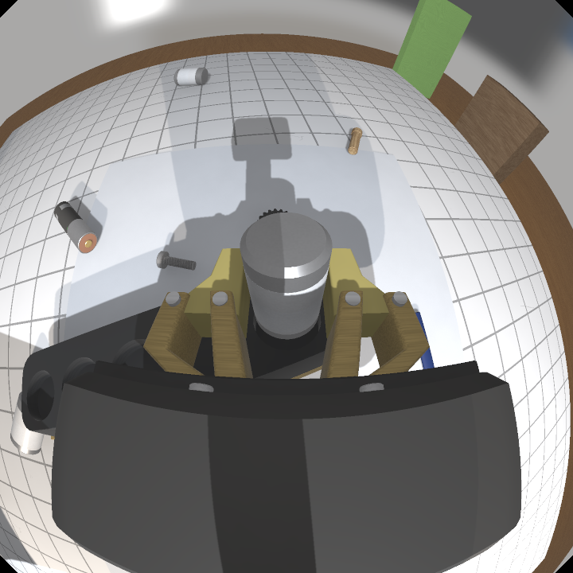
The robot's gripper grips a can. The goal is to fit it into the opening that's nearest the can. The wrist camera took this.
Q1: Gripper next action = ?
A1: It's lined up and straight, so push it straight in.
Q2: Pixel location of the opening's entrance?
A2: x=287, y=318
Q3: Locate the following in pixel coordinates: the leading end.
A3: x=286, y=311
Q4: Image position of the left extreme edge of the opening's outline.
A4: x=253, y=318
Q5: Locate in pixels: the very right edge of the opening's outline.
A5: x=320, y=318
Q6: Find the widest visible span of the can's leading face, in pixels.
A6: 54 px
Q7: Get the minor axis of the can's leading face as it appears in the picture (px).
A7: 47 px
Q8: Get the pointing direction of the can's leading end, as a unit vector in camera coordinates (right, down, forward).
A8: [0.01, 0.58, 0.82]
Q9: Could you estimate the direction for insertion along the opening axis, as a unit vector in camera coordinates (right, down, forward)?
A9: [0.00, 0.58, 0.82]
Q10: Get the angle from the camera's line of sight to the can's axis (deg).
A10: 29°
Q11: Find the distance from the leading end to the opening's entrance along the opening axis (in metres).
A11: 0.0066 m
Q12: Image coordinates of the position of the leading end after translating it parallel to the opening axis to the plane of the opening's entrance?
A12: x=286, y=319
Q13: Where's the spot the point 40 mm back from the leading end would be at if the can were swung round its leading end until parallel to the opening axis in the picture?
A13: x=287, y=245
